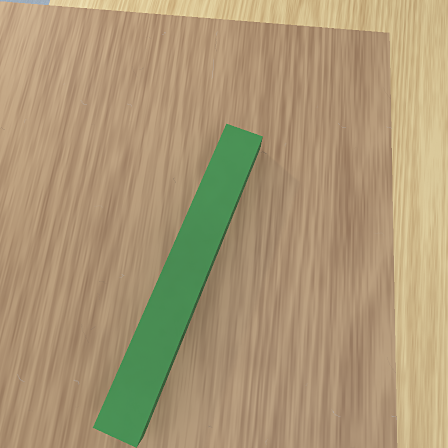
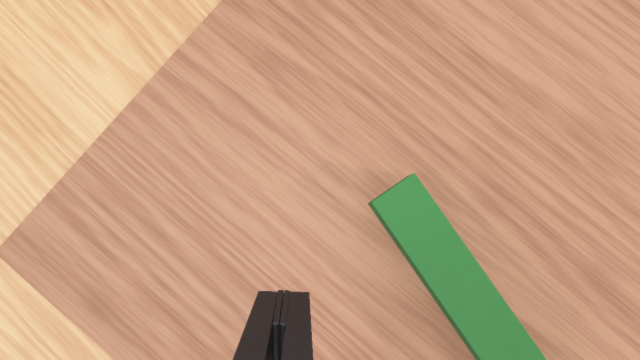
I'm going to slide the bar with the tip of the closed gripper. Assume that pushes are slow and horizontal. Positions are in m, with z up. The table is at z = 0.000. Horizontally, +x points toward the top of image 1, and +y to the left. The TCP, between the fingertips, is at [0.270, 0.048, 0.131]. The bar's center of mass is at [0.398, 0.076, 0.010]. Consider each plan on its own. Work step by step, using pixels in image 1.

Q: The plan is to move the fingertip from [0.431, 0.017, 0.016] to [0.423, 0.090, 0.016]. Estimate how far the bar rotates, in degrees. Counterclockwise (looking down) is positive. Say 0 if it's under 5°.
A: Center of mass: [187, 269]
Path: [266, 223] to [168, 234]
Looking along the push, its line passes 0.027 m right of the center of mass.
Pushing on the right turns it counterclockwise.
Answer: 22

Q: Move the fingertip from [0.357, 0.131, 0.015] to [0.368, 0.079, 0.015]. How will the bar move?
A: Center of mass: [187, 269]
Path: [107, 325] to [182, 309]
Looking along the push, its line passes 0.028 m right of the center of mass.
Pushing on the right turns it counterclockwise.
Answer: It slides, and turns counterclockwise by about 15° (seen from above).

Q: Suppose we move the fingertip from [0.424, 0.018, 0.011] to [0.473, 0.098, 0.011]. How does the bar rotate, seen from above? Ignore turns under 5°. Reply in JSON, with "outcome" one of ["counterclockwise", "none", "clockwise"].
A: Center of mass: [187, 269]
Path: [264, 234] to [162, 174]
Looking along the push, its line passes 0.052 m right of the center of mass.
Pushing on the right turns it counterclockwise.
Answer: {"outcome": "counterclockwise"}

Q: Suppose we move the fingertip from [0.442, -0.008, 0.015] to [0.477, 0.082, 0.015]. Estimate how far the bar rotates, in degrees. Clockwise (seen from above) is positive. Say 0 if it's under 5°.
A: Center of mass: [187, 269]
Path: [297, 209] to [182, 166]
Looking along the push, its line passes 0.072 m right of the center of mass.
Pushing on the right turns it counterclockwise.
Answer: -25
